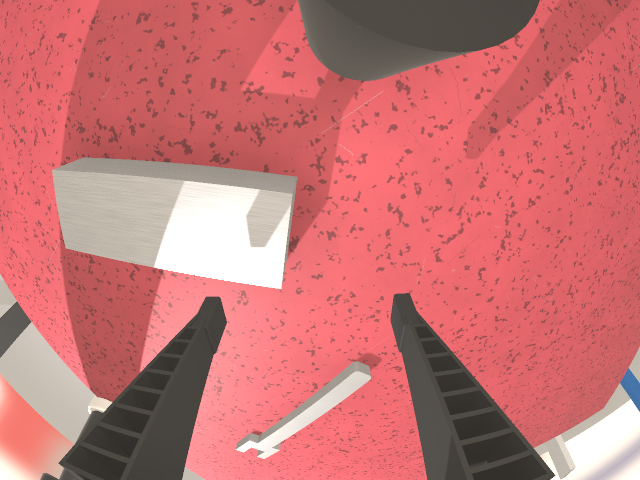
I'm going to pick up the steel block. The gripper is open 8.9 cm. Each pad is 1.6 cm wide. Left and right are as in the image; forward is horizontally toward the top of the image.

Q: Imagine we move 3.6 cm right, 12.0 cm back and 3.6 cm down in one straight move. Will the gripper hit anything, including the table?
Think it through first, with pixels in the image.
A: Path of the gripper's tip: [306, 310] to [354, 388]
Height above the table: 6.3 cm to 2.7 cm
Nothing is in the way.
Answer: No

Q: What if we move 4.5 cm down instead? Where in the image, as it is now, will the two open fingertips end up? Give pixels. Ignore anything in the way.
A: [242, 267] and [378, 264]

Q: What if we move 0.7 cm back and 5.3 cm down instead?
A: [246, 269] and [375, 266]

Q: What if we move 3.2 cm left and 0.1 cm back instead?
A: [172, 308] and [330, 311]

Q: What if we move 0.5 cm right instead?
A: [232, 310] and [400, 307]
